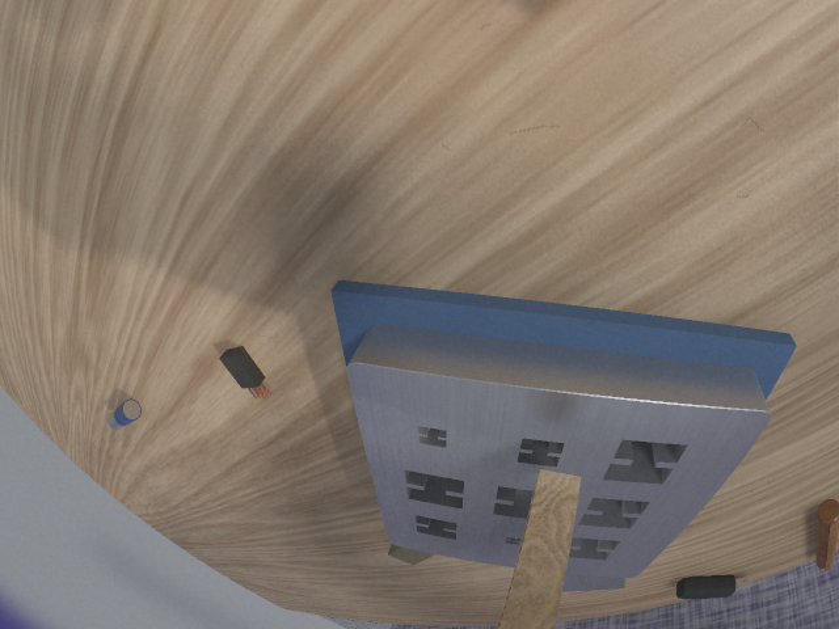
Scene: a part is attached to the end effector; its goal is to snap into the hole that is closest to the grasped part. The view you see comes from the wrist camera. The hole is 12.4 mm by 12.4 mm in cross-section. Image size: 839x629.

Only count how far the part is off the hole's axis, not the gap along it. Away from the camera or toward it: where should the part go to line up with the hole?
Away from it

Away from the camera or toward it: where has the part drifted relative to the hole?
Toward it

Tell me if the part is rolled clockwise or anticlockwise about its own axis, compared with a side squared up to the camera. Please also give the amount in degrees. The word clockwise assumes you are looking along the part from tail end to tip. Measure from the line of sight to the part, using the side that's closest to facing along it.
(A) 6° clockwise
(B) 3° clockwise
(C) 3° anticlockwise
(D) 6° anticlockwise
A

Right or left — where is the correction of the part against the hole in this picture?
Left

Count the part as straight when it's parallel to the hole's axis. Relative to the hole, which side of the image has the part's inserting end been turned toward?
Right

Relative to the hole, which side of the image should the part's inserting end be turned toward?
Left

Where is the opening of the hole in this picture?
[540, 453]

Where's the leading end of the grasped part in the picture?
[556, 484]

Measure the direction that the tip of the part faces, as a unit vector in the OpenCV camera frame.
[0.34, -0.57, 0.75]

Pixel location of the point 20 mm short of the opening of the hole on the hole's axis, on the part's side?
[533, 511]

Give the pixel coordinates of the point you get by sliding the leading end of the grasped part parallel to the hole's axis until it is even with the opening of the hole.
[559, 441]
